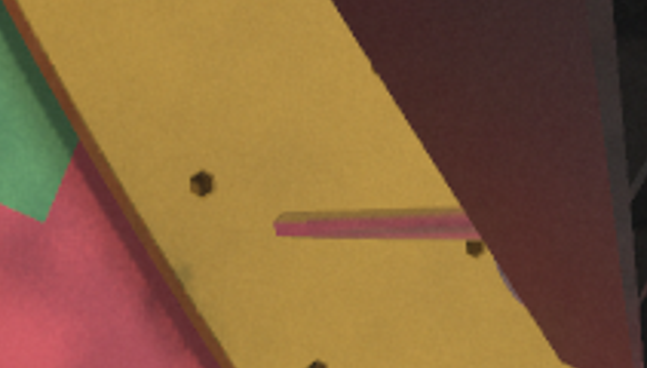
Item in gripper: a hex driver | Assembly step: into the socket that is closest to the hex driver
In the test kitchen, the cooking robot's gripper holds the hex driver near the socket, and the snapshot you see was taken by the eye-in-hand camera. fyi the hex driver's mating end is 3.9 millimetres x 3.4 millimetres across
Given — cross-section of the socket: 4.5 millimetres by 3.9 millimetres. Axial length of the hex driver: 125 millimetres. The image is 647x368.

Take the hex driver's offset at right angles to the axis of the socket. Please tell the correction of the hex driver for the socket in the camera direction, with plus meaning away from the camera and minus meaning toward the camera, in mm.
-3 mm
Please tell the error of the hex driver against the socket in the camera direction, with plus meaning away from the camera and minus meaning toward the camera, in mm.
+3 mm
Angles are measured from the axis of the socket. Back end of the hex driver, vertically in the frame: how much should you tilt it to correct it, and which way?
2.8°, down
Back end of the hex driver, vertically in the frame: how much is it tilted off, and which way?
2.8°, up
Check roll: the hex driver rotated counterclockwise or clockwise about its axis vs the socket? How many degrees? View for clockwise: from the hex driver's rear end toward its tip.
Hard to tell from this view: somewhere between 4.0° clockwise and 29.0° counterclockwise. A closer look or another angle would help.
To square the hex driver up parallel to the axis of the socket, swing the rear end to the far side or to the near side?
near side
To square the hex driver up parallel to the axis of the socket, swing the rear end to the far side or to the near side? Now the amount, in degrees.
near side, 4.5°
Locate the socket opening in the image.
[202, 184]
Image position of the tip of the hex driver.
[283, 225]
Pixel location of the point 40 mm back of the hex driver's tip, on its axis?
[450, 223]
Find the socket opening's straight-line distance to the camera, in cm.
18.3 cm
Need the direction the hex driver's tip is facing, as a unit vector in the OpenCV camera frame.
[-0.70, -0.02, 0.72]
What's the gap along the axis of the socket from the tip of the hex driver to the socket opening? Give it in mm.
29 mm
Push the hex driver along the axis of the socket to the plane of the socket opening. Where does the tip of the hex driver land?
[215, 218]
